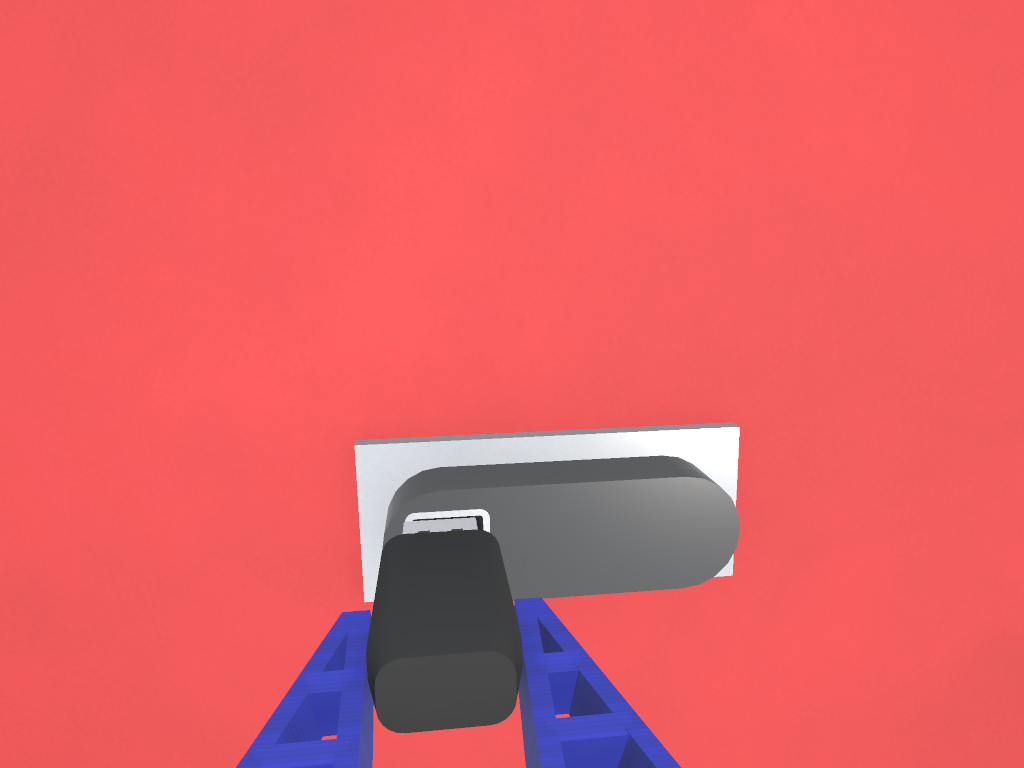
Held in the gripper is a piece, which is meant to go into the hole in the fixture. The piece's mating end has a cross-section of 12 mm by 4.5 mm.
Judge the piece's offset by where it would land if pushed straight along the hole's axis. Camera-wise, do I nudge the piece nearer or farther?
farther

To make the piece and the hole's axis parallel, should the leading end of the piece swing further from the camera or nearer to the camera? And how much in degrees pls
0.5° nearer

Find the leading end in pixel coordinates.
[440, 531]

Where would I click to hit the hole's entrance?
[448, 530]

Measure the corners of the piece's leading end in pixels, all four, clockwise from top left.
[403, 521], [475, 516], [476, 542], [404, 546]

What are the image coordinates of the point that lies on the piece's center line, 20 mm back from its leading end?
[442, 587]

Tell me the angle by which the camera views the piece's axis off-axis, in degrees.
22.4

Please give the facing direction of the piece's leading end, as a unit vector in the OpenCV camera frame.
[-0.12, -0.18, 0.98]

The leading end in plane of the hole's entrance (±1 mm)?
No

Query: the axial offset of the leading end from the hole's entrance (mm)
6.7

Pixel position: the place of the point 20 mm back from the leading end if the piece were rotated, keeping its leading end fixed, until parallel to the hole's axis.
[442, 588]

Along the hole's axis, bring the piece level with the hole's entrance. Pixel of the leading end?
[439, 516]

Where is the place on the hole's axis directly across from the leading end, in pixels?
[449, 546]
